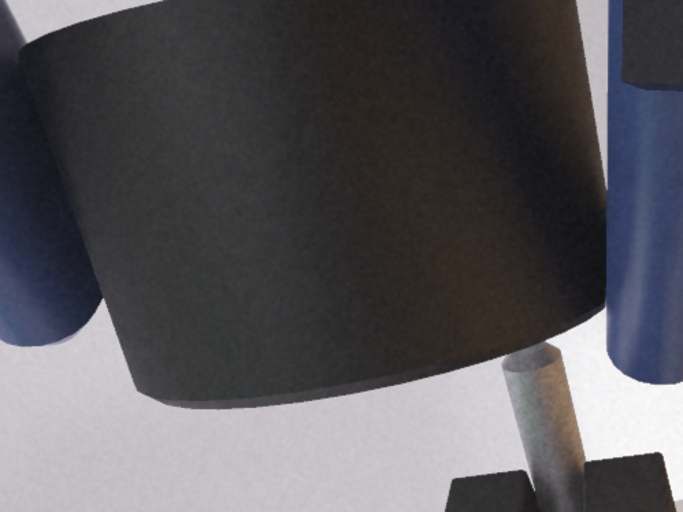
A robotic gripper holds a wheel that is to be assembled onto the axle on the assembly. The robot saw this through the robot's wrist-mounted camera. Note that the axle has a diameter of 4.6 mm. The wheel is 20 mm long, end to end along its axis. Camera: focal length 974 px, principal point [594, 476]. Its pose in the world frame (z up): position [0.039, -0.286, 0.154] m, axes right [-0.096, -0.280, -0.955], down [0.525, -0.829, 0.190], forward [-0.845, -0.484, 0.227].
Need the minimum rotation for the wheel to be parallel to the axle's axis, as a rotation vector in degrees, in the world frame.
[0, -1, -10]

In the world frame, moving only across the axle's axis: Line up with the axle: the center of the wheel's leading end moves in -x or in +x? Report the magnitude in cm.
-x, 0.42 cm

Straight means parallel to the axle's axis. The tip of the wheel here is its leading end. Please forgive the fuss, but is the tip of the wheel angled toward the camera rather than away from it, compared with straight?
Yes

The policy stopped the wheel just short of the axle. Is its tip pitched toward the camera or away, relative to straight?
Its tip is pitched toward the camera.

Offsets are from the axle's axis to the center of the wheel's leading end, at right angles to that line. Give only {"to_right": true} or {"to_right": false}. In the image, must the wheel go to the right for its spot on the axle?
{"to_right": true}

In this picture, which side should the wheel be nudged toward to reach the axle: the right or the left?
It should be nudged toward the right.

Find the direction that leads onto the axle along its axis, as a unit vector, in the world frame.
[0.00, -1.00, 0.09]

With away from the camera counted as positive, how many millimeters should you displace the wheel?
1.3 mm

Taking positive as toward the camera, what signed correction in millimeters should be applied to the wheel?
-1.3 mm

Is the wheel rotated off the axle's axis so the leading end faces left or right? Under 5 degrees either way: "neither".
neither

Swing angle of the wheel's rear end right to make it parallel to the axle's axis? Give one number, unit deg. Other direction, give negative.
-3
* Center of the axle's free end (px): [528, 346]
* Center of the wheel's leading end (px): [388, 333]
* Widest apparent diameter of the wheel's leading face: 494 px
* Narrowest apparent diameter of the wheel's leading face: 91 px
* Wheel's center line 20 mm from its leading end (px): [311, 25]
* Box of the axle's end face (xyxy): [510, 339, 546, 354]
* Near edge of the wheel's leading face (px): [387, 390]
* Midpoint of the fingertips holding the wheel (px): [361, 316]
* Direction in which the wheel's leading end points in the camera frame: [0.17, 0.92, 0.36]
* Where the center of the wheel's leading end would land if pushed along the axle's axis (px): [406, 387]
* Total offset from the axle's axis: 0.95 cm
